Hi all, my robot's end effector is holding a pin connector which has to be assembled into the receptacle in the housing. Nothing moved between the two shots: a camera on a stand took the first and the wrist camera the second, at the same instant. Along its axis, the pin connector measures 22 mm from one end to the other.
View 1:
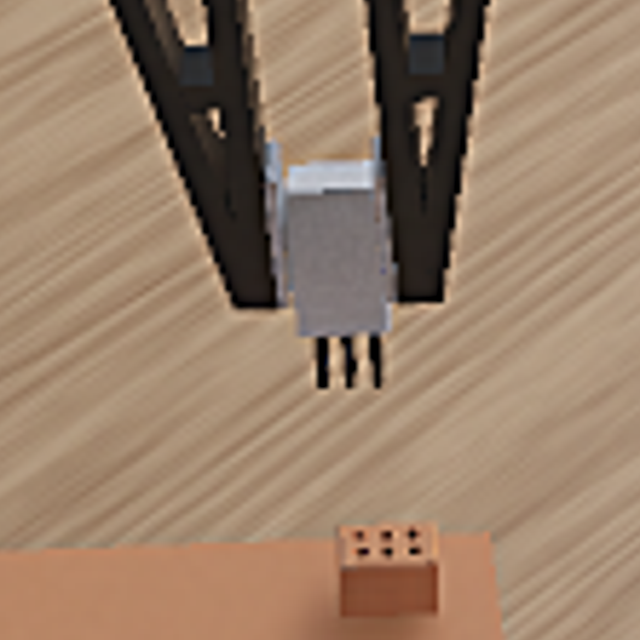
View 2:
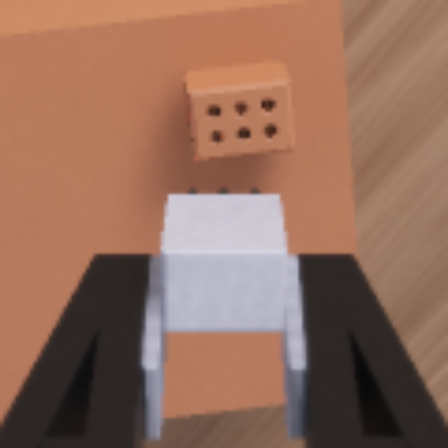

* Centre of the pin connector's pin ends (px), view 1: (351, 379)
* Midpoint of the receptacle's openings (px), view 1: (387, 543)
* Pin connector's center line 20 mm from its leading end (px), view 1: (334, 191)
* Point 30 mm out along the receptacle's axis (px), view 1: (385, 290)
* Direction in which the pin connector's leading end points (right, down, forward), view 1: [0.11, 0.87, 0.48]
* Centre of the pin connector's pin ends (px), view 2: (224, 209)
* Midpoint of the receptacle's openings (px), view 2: (242, 122)
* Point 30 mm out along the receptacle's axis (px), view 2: (276, 250)
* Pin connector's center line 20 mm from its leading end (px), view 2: (224, 285)
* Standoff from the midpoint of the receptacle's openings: 20 mm
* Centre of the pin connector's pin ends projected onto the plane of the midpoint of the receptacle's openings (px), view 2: (207, 129)
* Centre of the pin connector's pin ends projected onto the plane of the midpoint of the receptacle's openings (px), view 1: (353, 546)
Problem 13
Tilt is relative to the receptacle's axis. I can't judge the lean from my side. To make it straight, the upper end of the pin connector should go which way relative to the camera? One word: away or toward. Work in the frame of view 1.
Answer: toward
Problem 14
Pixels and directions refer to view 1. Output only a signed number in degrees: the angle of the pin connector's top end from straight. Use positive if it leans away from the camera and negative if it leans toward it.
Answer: 7
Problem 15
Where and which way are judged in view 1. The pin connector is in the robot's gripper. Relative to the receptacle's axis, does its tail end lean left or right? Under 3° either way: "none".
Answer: Left
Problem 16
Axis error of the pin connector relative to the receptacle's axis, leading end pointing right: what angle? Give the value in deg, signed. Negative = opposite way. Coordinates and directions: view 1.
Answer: 4
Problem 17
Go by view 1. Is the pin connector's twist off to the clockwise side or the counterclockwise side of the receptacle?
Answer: clockwise
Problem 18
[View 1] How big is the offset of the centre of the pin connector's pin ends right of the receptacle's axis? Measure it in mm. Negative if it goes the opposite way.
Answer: -3
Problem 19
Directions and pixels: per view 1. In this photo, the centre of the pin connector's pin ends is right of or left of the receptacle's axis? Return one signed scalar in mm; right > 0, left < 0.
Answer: -3
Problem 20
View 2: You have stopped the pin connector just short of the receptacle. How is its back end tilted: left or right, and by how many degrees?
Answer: Left, 3°
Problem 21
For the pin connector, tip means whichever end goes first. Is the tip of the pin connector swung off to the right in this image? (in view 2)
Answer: Yes.
